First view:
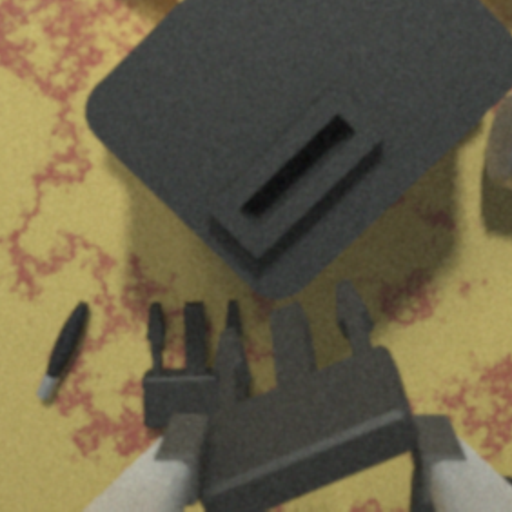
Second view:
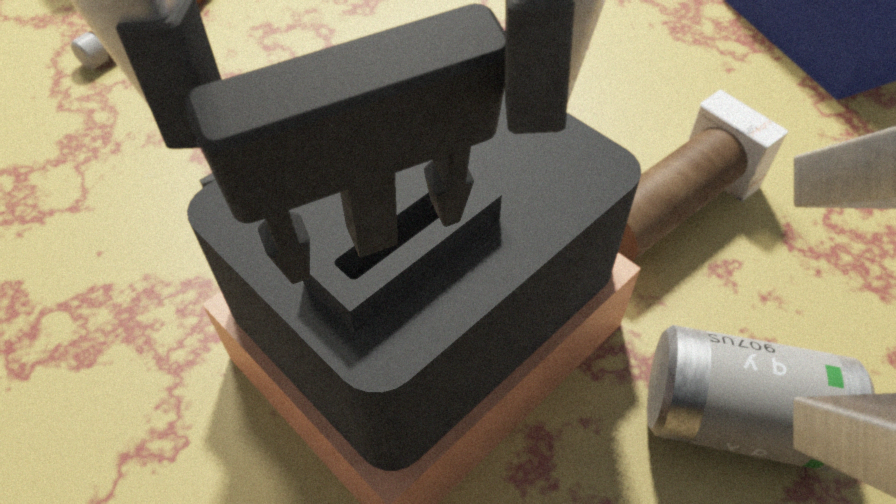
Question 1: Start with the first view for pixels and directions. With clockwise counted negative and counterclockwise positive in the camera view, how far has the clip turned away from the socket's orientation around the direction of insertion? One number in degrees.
-20.2°
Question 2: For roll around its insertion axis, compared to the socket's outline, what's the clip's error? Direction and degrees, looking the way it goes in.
Clockwise 20.2°
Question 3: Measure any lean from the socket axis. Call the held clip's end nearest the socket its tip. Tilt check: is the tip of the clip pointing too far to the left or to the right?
left
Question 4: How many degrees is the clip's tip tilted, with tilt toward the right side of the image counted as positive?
-1.9°
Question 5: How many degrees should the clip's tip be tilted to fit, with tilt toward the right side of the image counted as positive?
1.9°
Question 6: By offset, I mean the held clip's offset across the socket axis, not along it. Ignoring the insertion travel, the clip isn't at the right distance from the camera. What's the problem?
It's too far from the camera.
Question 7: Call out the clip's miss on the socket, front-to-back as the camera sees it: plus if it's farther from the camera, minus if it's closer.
+26 mm
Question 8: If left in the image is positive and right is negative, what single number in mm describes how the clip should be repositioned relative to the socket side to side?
-5 mm
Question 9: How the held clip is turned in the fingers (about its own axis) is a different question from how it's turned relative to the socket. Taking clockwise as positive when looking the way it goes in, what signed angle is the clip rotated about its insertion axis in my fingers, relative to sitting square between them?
-22.9°
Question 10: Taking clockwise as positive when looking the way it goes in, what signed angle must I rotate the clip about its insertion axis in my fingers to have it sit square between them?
22.9°
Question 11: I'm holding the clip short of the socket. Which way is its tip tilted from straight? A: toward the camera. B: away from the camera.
A
